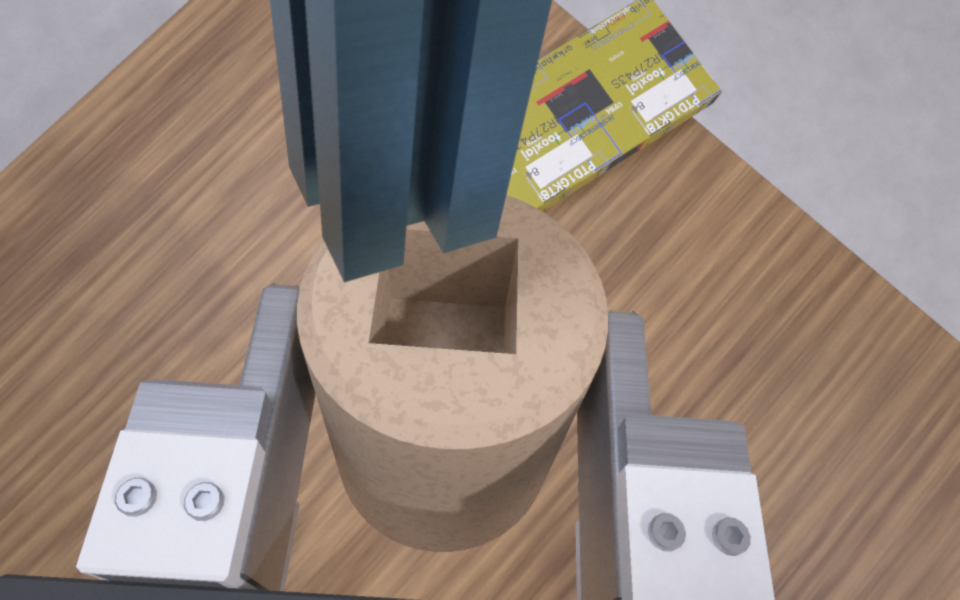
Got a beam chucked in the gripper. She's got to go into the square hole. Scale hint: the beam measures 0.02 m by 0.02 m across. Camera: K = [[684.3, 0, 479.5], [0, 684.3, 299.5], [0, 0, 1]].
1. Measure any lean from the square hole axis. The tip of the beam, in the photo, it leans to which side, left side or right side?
left
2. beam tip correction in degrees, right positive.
4
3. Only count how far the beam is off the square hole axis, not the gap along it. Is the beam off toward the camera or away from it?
away
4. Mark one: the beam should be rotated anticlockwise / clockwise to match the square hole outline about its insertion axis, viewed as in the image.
clockwise
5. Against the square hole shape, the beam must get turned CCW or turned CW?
CW
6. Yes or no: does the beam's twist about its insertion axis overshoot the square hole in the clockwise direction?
No
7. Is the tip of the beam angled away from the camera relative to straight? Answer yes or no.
no
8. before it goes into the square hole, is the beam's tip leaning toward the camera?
yes
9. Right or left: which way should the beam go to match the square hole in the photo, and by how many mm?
Right, 7.7 mm
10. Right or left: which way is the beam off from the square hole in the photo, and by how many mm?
Left, 7.7 mm
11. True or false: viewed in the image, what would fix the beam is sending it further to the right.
True
